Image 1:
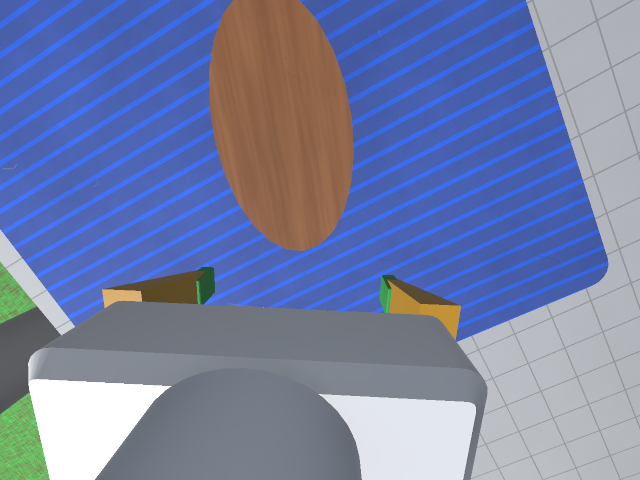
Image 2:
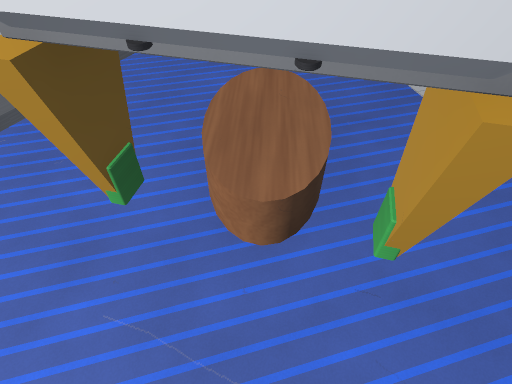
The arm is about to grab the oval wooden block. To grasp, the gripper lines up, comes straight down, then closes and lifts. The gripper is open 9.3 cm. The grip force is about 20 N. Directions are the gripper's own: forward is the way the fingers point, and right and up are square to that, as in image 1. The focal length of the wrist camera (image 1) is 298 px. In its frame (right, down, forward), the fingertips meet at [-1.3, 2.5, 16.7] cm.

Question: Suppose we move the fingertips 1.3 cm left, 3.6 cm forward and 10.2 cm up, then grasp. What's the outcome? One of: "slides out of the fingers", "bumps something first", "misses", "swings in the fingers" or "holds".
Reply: holds

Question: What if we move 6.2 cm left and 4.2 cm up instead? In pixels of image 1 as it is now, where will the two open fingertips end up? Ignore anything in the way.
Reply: [96, 200] and [269, 207]

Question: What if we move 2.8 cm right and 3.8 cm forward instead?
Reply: [275, 261] and [412, 267]
